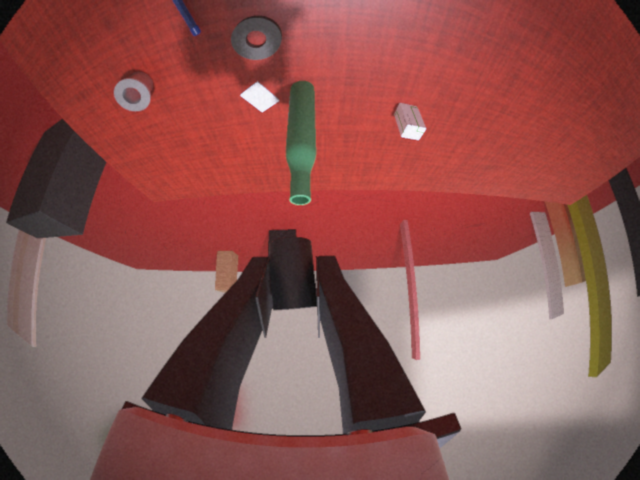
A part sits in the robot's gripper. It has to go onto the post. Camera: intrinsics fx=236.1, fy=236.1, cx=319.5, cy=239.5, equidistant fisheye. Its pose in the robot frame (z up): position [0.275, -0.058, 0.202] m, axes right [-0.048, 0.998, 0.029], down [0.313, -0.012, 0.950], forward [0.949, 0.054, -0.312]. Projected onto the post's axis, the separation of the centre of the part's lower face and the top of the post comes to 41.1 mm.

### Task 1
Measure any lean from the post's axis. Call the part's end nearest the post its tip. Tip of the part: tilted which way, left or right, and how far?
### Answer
5° to the left
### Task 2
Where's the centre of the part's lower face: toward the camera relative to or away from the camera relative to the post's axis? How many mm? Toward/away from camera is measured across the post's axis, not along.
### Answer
Toward, 33.1 mm
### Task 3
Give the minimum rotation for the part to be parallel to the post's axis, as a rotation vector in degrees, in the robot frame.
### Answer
[5, -1, 0]
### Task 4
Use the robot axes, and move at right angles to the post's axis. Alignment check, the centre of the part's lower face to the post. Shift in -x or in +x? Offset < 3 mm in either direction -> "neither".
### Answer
+x
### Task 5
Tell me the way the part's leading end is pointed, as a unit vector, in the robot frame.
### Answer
[-0.02, -0.08, -1.00]
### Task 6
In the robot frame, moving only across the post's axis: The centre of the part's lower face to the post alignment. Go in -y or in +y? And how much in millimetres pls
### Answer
+y, 3.9 mm
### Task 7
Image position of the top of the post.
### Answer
[300, 200]
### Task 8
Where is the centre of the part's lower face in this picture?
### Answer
[290, 243]
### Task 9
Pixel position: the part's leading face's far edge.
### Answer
[290, 249]
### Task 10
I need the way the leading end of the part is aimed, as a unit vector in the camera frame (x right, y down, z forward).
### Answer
[-0.11, -0.95, 0.29]
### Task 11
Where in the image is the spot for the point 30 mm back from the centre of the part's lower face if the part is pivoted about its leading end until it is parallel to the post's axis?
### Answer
[290, 305]
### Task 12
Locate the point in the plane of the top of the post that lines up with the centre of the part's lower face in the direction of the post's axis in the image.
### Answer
[291, 172]
